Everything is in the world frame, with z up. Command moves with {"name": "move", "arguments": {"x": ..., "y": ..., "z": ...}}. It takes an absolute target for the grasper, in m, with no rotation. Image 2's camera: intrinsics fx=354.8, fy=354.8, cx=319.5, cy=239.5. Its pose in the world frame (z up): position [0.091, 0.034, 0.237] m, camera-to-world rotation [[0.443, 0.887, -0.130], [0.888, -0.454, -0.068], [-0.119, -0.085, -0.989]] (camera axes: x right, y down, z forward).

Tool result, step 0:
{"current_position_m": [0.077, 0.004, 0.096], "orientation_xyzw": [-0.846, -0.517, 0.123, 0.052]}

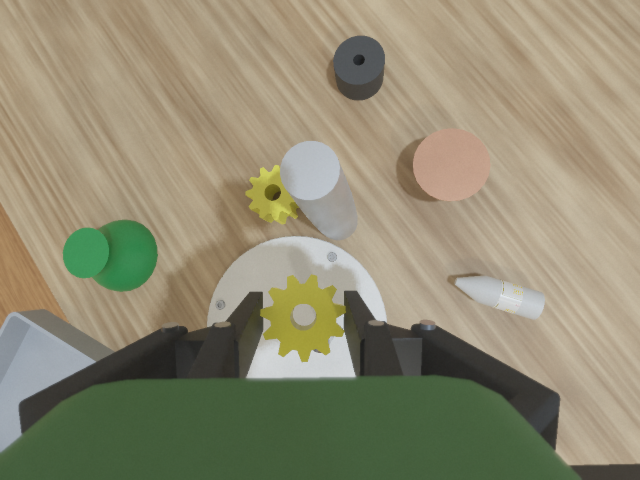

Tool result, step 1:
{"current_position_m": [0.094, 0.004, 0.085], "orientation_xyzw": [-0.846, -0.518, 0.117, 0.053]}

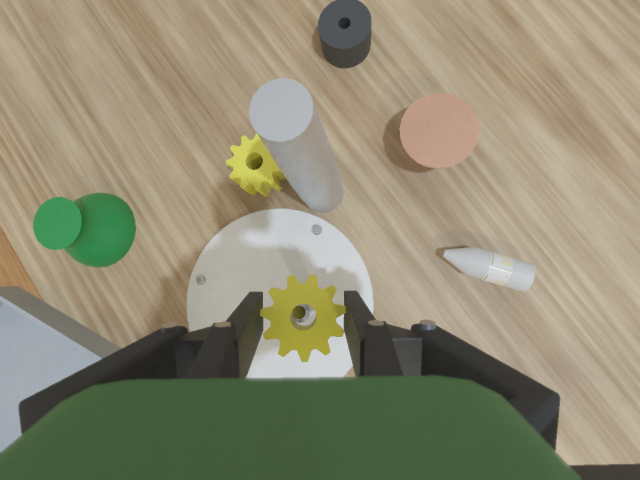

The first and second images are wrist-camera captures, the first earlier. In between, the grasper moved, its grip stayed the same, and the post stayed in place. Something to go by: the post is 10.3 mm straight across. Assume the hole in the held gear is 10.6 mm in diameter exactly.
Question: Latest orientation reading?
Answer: [-0.846, -0.518, 0.117, 0.053]
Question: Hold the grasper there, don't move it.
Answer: {"name": "move", "arguments": {"x": 0.094, "y": 0.004, "z": 0.085}}
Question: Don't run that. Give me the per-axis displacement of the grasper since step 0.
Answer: [0.017, 0.000, -0.011]
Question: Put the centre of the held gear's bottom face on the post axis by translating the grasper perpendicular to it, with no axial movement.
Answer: {"name": "move", "arguments": {"x": 0.092, "y": 0.001, "z": 0.085}}
